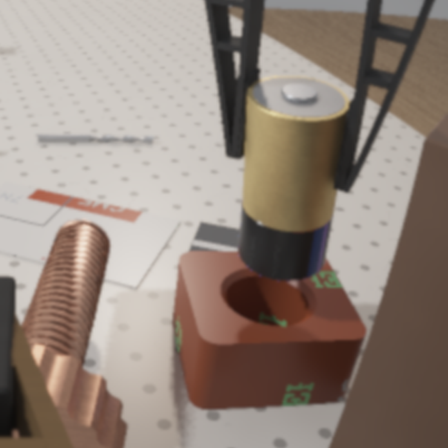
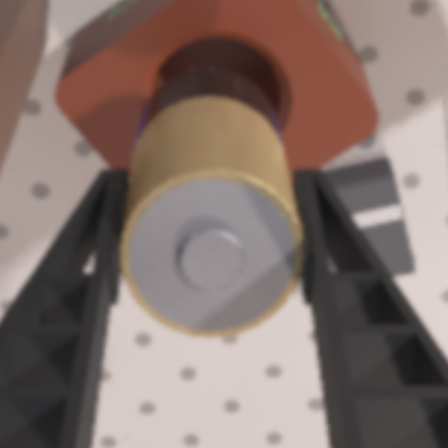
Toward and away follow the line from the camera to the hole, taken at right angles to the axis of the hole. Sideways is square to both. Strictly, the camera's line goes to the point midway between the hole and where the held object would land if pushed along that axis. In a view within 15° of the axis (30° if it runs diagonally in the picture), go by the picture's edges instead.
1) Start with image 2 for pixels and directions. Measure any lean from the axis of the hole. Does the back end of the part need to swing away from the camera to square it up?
Yes

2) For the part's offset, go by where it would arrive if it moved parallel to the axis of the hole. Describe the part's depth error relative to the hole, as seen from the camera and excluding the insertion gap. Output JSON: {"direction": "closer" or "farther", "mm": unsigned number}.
{"direction": "closer", "mm": 1.2}

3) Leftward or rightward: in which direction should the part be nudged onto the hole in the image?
Rightward
